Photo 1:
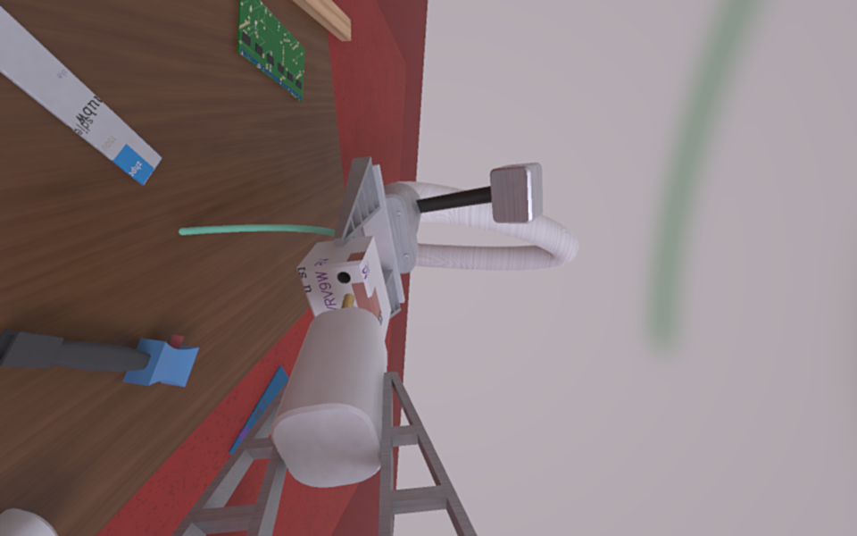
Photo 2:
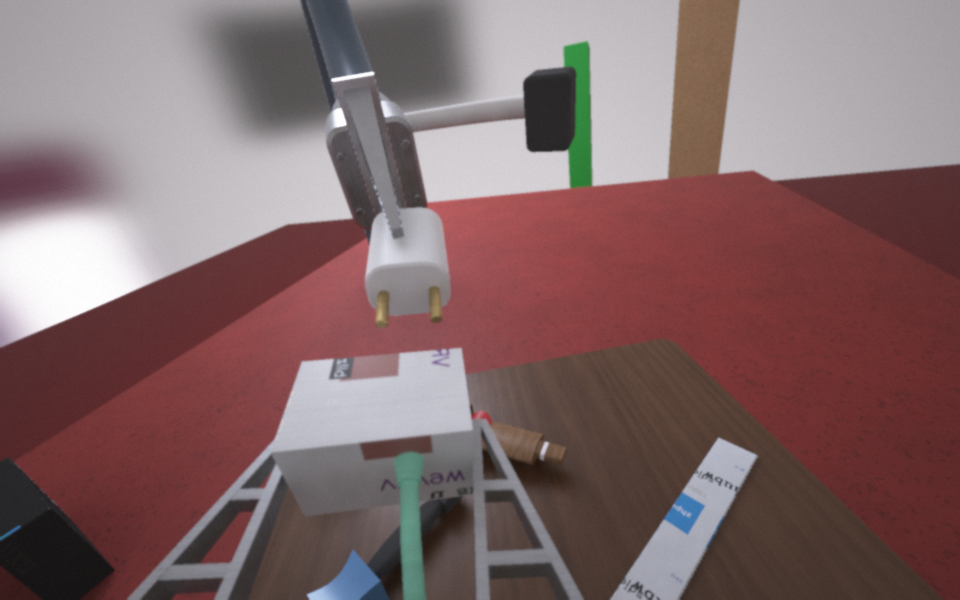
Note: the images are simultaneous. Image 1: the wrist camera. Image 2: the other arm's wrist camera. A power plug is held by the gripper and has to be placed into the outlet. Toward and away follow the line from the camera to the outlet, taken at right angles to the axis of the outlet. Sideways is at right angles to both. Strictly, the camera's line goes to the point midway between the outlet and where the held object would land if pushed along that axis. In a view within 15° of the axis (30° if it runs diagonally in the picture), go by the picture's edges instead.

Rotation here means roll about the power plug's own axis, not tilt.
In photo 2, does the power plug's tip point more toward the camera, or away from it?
Toward

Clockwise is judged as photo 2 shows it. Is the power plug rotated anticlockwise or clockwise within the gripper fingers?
Clockwise

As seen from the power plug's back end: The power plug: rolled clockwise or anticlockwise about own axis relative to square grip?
Anticlockwise
